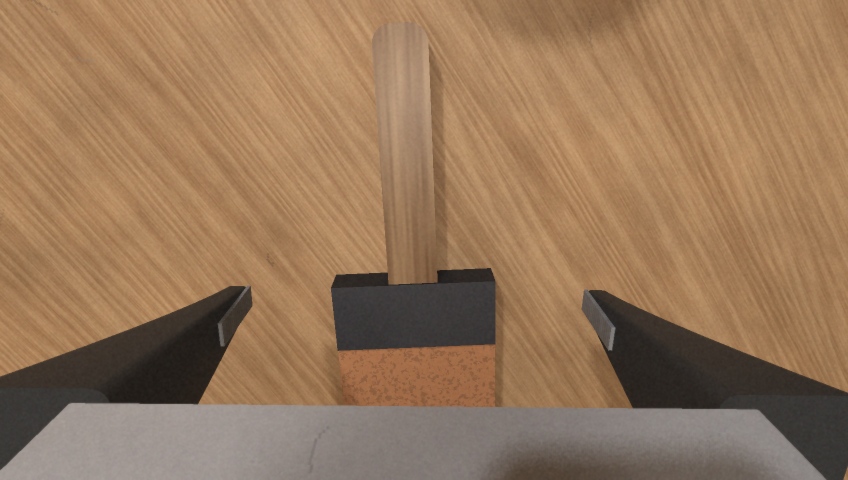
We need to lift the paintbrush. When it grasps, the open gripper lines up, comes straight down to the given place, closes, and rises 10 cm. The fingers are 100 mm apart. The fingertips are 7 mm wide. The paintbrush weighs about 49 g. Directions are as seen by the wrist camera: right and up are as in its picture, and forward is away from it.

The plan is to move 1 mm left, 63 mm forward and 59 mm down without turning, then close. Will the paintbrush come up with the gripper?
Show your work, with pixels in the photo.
Open fingertips: (297, 419) and (534, 421)
Their height above the table: 3 mm
Way in: clear.
The fingers overlap it by 9 mm from their tips.
Width at the pads: 59 mm
Once gripped, the pads press on it head-on.
Weight: about 49 g
Center of mass: (414, 299), 59 mm horizontally from the middle of where it's gripped
The pads can hold that.
Answer: Yes
